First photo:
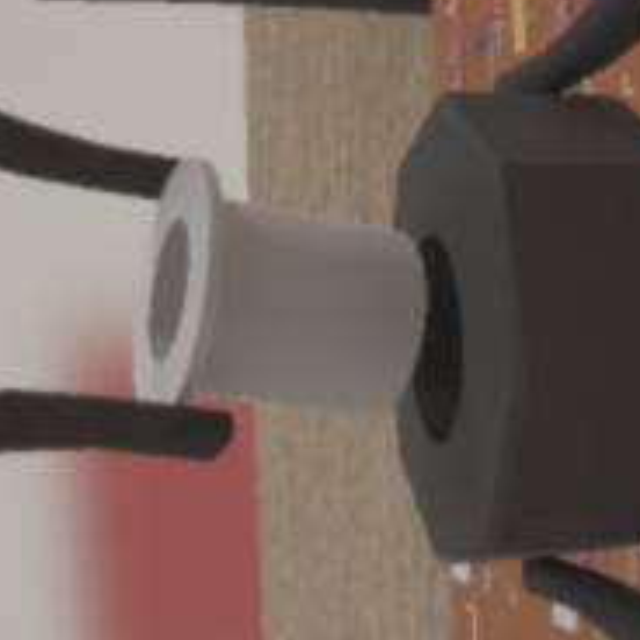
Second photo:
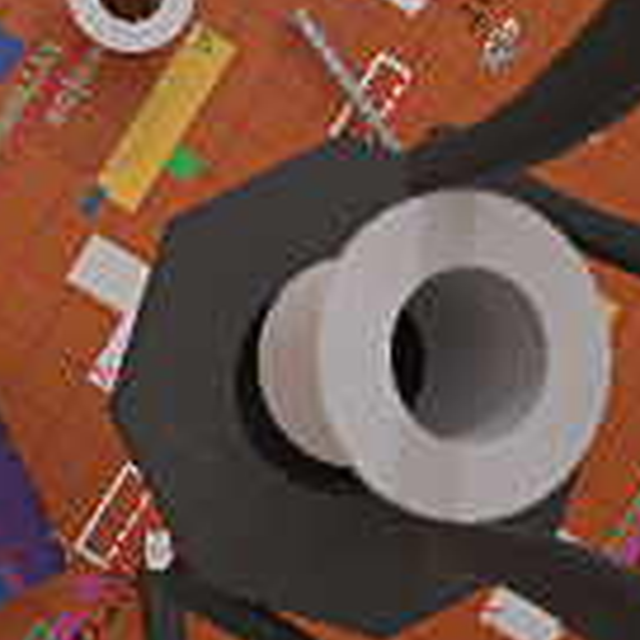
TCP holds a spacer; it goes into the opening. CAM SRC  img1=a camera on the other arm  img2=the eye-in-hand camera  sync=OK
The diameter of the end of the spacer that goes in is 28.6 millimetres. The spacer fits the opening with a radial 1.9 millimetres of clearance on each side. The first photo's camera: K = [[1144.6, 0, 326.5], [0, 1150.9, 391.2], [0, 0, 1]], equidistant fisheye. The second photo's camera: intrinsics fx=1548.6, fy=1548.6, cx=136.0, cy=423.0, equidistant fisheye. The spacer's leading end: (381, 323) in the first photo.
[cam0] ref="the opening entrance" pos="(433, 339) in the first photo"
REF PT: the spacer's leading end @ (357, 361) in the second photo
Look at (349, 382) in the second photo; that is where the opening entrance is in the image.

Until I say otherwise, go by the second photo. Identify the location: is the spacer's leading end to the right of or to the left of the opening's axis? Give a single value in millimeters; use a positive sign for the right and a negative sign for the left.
+0.2
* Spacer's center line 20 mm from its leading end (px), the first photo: (258, 304)

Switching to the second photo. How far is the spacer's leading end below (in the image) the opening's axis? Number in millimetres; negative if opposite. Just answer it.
-3.0
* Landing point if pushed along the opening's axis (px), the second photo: (350, 360)

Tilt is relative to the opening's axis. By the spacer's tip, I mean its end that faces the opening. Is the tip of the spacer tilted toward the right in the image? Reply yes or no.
no
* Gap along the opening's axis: 7.7 mm
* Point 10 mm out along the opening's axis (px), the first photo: (369, 341)
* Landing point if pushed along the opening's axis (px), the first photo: (430, 321)
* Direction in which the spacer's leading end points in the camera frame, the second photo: [-0.26, -0.02, 0.97]
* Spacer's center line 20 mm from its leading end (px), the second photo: (420, 358)
